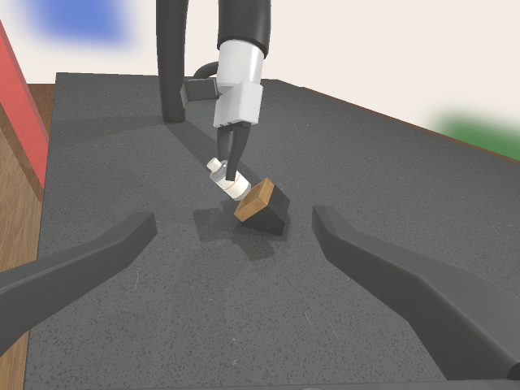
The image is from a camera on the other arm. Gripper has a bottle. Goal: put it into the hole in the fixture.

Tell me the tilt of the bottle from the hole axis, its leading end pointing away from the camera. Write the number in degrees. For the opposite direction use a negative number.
11
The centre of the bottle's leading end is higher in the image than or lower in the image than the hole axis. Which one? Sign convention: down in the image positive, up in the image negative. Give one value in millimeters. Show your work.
Leading end at [243, 192], hole at [251, 194]
Gap along the axis ≈ 12.2 mm
Pushed straight in, it lands at [249, 198]
Its miss has a component of 4.4 px down in the image
Scale that way ≈ 0.68 px/mm
Offset = 4.4 / 0.68 = 6.5 mm
Answer: 6.5
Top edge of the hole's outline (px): [260, 185]
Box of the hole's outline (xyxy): [242, 185, 260, 203]
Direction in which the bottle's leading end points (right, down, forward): [0.64, 0.63, 0.44]
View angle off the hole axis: 76°
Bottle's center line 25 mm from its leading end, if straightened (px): [231, 180]
